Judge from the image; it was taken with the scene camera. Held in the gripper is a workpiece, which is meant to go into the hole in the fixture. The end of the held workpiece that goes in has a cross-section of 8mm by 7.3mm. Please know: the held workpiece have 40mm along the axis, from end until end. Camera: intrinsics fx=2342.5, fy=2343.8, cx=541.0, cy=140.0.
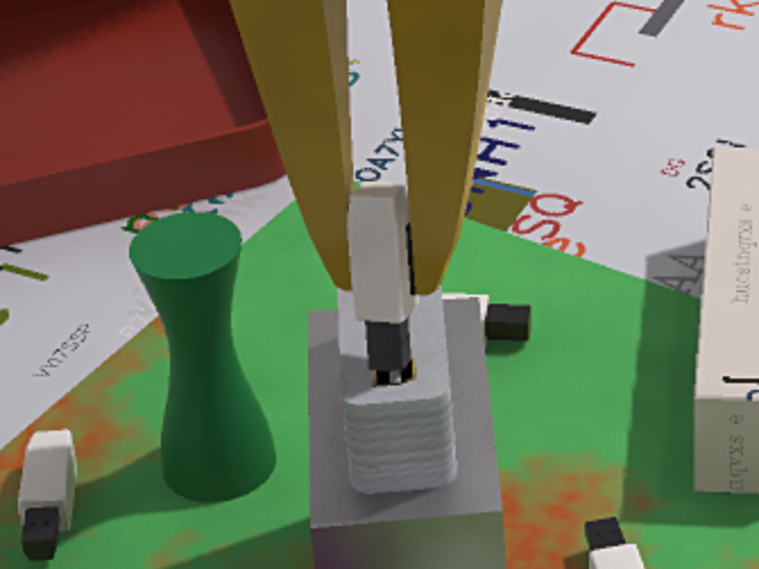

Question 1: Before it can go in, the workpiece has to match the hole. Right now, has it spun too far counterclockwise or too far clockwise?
clockwise
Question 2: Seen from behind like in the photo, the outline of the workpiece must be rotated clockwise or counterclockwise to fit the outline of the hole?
counterclockwise
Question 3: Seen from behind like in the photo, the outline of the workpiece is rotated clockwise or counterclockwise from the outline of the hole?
clockwise
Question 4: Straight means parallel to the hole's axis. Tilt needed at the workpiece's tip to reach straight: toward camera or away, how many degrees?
Away, 17°
